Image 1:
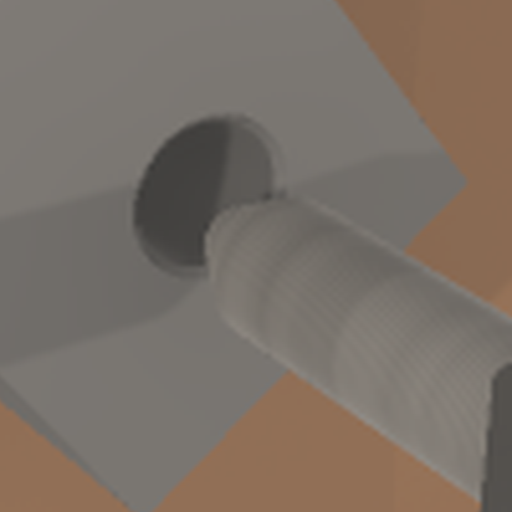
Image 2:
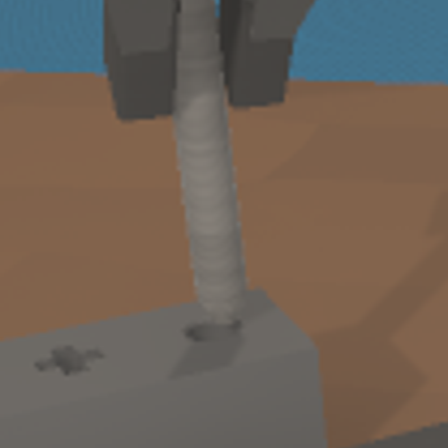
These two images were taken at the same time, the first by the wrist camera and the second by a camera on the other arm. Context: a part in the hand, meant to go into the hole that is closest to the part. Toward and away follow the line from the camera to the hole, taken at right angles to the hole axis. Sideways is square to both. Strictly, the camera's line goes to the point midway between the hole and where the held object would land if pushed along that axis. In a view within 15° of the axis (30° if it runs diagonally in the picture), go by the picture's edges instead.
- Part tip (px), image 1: (235, 239)
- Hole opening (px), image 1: (212, 197)
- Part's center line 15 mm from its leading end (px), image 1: (379, 332)
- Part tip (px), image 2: (225, 319)
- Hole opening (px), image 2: (212, 329)
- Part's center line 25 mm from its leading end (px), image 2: (208, 181)
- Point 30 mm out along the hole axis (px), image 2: (191, 162)
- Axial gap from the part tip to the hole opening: 1.6 mm
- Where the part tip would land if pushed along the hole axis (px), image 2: (226, 328)
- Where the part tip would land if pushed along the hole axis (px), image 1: (221, 230)

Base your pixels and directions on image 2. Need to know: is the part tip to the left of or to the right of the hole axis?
Right

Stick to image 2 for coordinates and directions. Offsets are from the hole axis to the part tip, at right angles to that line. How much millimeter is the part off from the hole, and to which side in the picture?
2.3 mm to the right
